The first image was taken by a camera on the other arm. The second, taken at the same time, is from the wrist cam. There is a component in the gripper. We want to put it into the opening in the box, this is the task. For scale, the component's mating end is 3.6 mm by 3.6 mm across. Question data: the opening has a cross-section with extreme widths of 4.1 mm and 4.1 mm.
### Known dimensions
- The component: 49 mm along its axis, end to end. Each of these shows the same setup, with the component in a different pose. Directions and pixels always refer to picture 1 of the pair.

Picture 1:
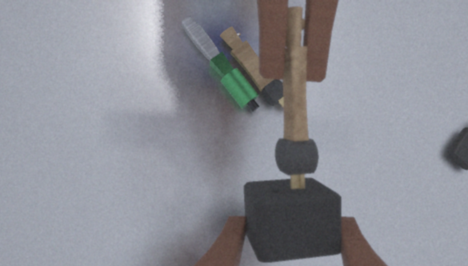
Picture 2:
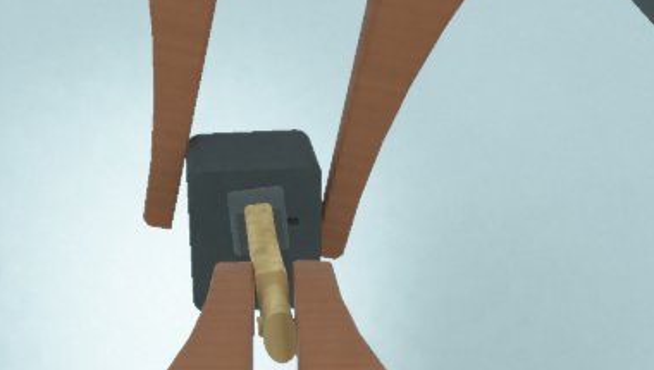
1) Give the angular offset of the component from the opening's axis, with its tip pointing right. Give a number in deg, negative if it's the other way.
0
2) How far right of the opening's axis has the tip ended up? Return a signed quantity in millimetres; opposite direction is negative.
7.4
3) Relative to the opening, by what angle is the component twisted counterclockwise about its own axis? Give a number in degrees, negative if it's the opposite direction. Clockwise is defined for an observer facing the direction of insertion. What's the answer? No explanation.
5
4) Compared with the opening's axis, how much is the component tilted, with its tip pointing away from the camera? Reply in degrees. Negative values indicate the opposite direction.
1
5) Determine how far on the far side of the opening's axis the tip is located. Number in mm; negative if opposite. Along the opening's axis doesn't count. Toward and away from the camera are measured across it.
-4.5
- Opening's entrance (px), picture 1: (272, 191)

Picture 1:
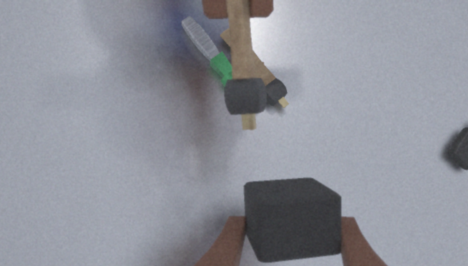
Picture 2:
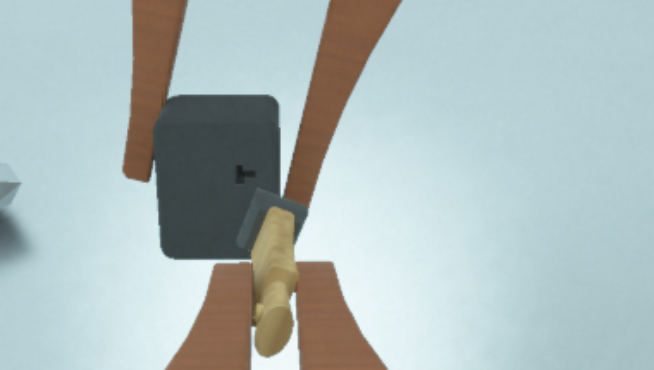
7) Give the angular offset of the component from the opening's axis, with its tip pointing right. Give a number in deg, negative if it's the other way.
2
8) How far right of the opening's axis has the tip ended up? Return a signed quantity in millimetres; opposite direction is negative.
-6.0
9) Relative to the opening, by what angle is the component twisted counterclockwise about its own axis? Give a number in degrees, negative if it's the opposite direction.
-22
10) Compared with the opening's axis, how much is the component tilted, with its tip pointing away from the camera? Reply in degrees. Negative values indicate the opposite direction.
2
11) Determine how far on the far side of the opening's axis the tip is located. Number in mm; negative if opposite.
-1.4
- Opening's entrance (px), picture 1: (272, 191)
